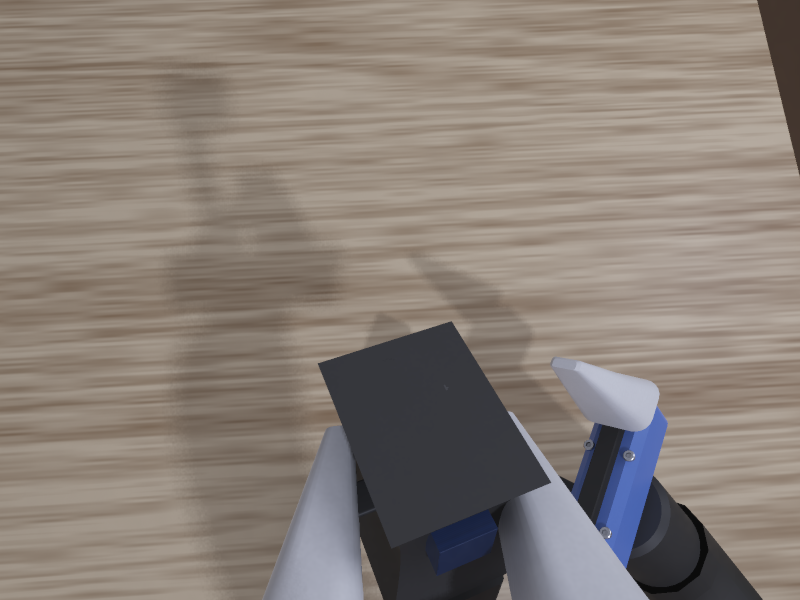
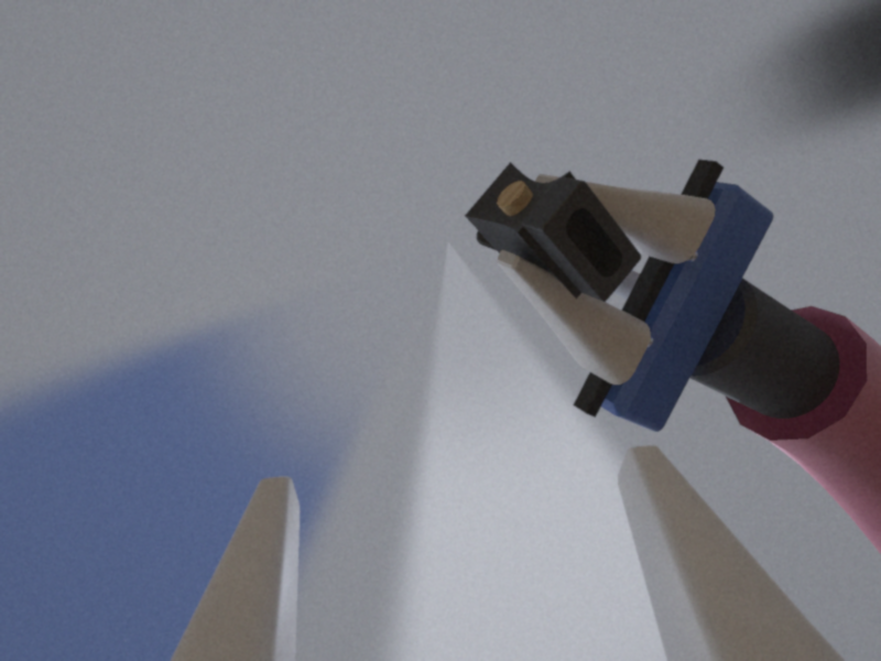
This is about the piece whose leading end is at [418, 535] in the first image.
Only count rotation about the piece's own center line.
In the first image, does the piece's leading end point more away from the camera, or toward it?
away
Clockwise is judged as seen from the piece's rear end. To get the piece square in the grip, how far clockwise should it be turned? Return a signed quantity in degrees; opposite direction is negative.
17
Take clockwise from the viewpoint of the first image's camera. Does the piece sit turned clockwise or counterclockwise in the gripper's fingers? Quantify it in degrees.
counterclockwise, 17°
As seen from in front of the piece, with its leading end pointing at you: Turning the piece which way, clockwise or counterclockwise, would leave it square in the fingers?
counterclockwise
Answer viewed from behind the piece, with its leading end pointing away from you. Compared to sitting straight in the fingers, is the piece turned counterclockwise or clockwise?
counterclockwise
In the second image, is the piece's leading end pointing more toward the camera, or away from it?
toward
